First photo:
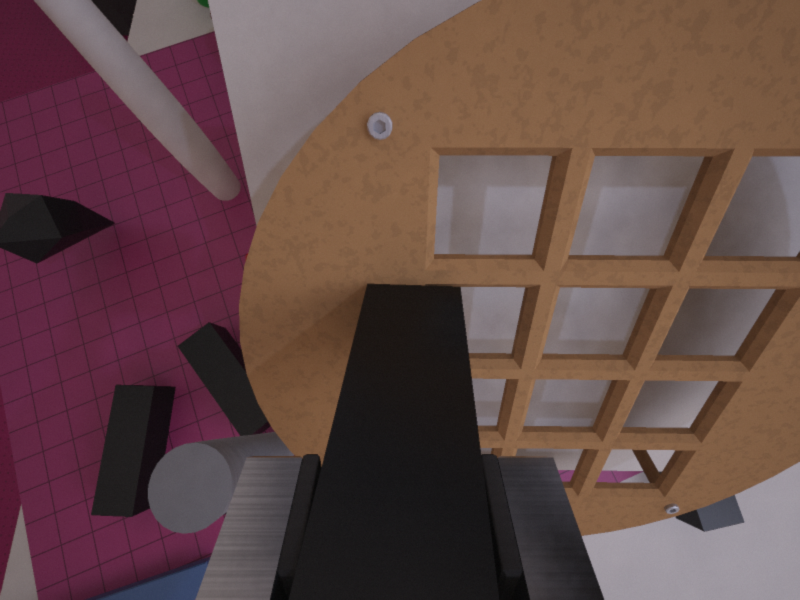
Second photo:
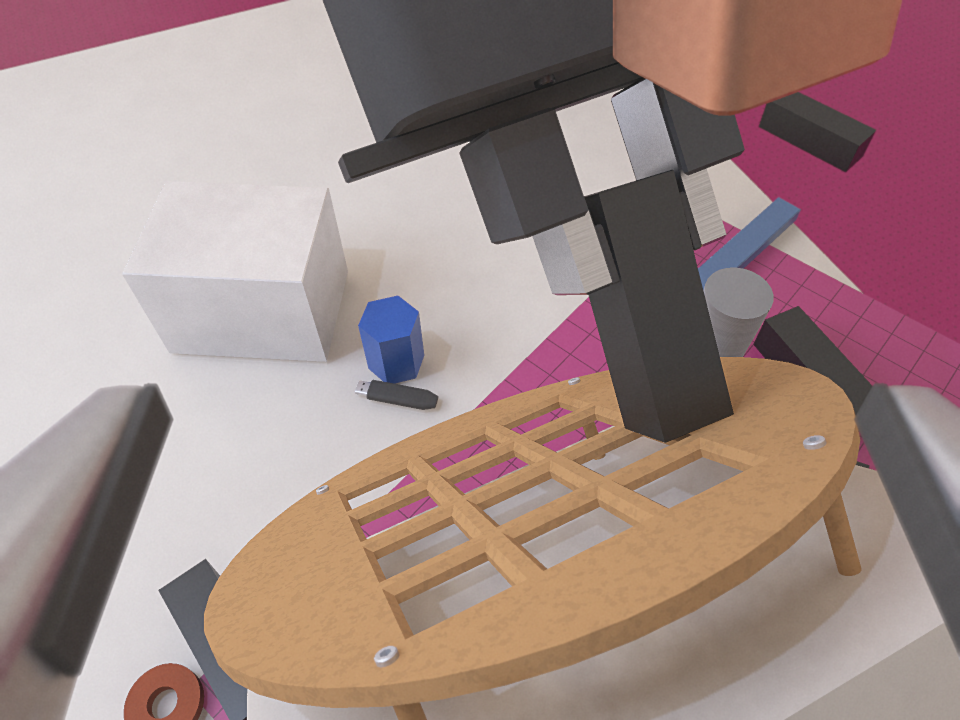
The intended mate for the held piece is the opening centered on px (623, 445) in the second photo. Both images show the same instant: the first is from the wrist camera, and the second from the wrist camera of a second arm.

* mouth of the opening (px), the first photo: (476, 329)
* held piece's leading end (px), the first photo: (412, 321)
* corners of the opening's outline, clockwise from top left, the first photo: (432, 291), (530, 291), (514, 364), (428, 363)
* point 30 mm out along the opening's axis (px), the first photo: (498, 426)
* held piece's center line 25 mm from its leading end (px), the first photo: (408, 397)
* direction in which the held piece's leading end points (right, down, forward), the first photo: [0.06, -0.56, 0.83]
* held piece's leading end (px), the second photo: (677, 422)
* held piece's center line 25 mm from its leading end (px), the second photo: (655, 337)
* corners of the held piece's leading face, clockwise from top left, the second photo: (625, 429), (688, 403), (734, 414), (665, 443)
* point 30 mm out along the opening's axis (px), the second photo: (591, 345)
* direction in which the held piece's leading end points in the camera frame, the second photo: [0.29, 0.94, 0.17]
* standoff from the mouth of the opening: 1 mm
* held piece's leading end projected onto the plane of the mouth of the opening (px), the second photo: (678, 424)
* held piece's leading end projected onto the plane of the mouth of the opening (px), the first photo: (412, 320)
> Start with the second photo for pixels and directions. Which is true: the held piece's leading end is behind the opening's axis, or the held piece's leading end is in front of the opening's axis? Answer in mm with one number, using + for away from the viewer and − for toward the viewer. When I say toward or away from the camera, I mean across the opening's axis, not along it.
4
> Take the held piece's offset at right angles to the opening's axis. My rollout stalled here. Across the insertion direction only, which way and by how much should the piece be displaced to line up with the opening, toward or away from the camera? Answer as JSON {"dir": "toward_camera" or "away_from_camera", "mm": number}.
{"dir": "toward_camera", "mm": 4}
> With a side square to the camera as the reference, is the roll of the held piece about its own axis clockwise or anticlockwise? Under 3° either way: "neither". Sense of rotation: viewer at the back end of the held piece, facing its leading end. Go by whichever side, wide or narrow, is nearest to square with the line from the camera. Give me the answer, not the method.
anticlockwise
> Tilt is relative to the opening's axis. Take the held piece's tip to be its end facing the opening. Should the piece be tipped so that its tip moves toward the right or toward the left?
Its tip should move toward the right.
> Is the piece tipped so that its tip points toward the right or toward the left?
Its tip points toward the left.
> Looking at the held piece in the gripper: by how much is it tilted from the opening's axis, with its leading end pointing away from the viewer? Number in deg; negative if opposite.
-1
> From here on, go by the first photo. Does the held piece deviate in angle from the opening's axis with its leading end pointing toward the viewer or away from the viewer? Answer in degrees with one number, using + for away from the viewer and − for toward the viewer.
1
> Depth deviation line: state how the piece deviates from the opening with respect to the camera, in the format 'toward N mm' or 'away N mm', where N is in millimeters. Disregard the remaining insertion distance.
toward 6 mm
